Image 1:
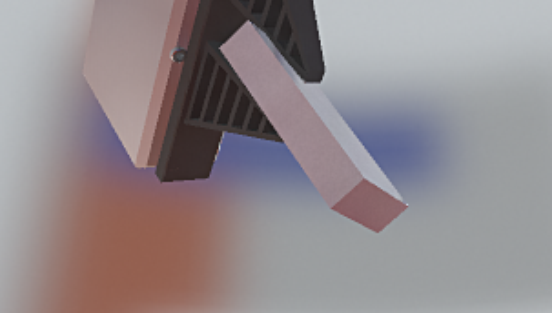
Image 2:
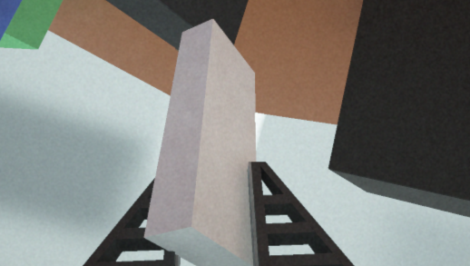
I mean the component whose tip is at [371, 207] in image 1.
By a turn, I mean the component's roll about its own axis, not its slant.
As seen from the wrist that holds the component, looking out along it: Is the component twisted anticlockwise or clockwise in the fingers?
Anticlockwise

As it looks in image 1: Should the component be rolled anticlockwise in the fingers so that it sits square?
Yes

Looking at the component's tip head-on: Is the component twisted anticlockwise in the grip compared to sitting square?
No

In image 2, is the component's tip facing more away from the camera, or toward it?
Away

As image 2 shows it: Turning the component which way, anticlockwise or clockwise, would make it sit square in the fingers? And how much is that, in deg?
32° clockwise
